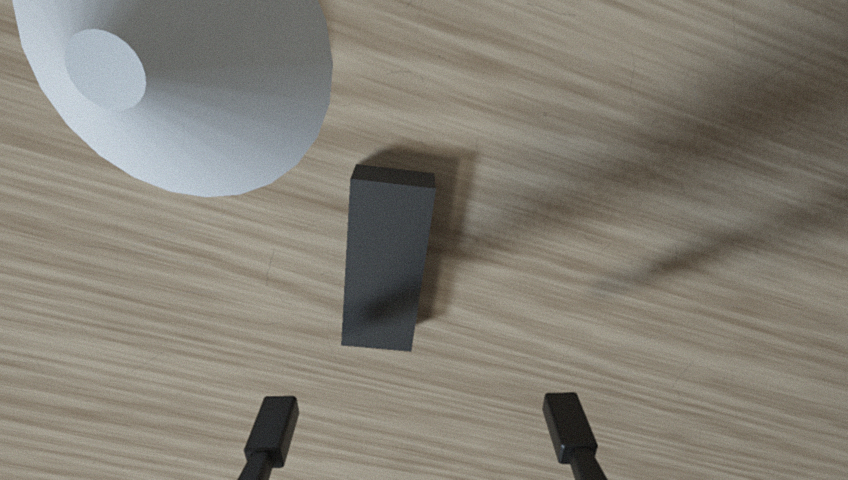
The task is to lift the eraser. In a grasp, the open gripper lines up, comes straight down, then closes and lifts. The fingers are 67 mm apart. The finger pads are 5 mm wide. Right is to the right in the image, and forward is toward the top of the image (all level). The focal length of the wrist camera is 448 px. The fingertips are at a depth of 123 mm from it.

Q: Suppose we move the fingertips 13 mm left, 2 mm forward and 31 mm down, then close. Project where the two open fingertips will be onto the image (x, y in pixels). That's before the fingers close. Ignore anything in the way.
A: (279, 327) and (480, 325)

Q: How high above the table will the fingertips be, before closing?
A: 6 mm

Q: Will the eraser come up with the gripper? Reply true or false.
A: true
